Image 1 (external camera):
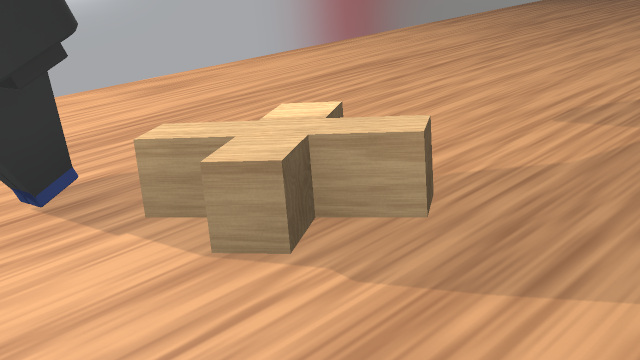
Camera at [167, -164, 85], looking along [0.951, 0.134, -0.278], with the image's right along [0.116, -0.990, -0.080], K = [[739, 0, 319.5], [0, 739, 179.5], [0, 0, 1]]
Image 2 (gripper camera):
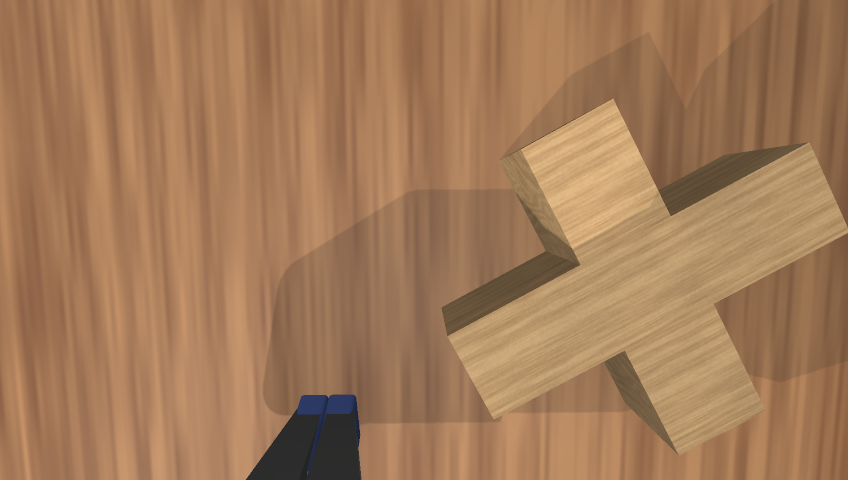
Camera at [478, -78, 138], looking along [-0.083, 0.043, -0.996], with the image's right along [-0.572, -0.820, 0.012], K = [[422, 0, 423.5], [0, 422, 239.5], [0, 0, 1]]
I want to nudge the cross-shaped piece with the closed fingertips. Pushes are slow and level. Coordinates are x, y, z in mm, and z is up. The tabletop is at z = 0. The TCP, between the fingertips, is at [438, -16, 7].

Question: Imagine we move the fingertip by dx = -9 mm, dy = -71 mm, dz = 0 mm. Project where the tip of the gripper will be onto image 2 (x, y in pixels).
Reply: [529, 314]

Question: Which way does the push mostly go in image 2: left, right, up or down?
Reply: right

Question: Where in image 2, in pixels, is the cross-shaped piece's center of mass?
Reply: [620, 274]

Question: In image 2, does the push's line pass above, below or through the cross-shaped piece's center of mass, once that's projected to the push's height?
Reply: Through it

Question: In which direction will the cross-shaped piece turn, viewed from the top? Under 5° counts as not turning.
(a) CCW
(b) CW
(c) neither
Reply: c

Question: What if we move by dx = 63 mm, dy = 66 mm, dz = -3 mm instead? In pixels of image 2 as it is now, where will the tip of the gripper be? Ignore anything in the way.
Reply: [55, 371]
